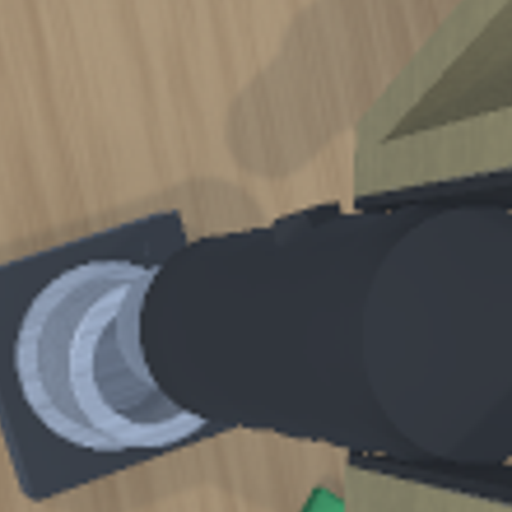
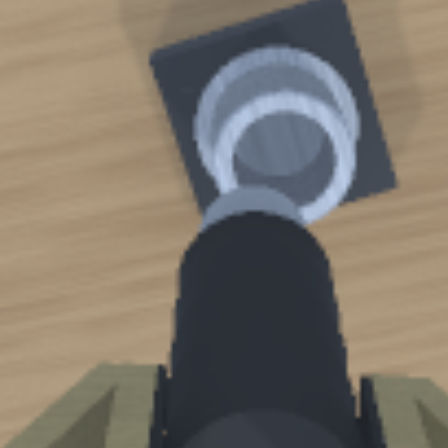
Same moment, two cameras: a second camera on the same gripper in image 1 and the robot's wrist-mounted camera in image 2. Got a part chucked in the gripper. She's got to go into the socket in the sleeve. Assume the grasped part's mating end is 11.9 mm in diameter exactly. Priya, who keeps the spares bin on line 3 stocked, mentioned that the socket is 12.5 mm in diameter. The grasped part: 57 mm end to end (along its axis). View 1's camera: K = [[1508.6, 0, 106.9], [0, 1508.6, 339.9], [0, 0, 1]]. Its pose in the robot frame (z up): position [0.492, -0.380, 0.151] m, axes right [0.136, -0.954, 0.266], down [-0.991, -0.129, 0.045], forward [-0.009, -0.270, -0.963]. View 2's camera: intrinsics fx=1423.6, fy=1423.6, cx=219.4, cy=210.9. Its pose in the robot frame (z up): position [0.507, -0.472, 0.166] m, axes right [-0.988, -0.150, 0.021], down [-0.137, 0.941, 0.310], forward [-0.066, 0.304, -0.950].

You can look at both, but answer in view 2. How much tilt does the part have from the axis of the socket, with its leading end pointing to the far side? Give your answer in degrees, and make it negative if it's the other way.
0

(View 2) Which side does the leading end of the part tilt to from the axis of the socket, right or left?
right

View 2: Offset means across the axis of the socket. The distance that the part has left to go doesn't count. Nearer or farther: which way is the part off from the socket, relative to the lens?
Farther
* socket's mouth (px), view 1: (151, 364)
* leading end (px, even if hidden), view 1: (176, 326)
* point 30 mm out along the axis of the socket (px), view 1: (255, 385)
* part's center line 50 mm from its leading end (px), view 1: (426, 333)
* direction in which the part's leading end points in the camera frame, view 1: [-0.25, -0.02, 0.97]
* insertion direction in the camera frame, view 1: [-0.27, -0.05, 0.96]
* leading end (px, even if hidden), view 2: (252, 235)
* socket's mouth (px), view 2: (284, 161)
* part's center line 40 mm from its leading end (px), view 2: (259, 397)
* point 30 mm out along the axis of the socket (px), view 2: (303, 243)
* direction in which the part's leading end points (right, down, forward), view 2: [0.01, -0.32, 0.95]
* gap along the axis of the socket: 18 mm
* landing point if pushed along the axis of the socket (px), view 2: (246, 186)
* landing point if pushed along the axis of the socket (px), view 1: (122, 320)

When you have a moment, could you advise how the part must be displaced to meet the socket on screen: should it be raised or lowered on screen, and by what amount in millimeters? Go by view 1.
Lowered, 4 mm

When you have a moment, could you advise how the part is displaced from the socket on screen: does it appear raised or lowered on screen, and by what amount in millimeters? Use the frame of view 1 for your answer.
Raised, 4 mm
